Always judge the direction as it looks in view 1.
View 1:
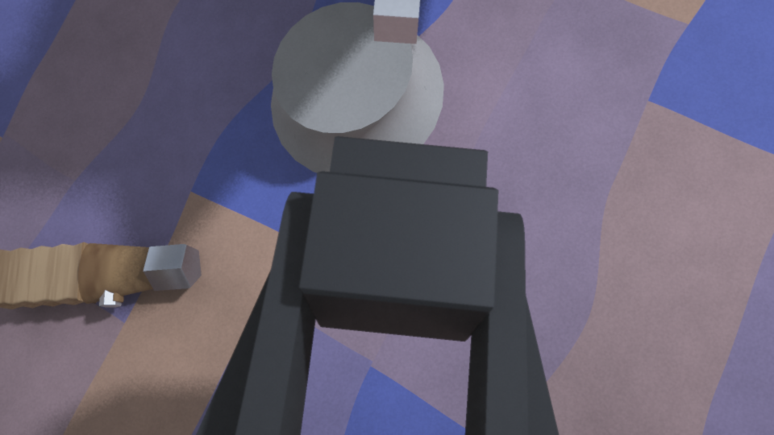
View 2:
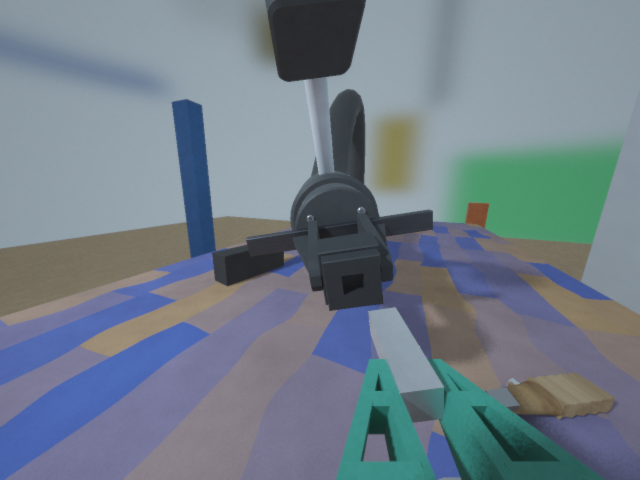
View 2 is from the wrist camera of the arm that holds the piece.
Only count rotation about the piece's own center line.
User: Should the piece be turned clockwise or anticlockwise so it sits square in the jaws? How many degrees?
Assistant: Anticlockwise, 9°
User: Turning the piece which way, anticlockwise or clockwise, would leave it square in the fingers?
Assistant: Anticlockwise
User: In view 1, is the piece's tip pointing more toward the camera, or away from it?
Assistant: Toward
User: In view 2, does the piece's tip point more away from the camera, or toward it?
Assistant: Away
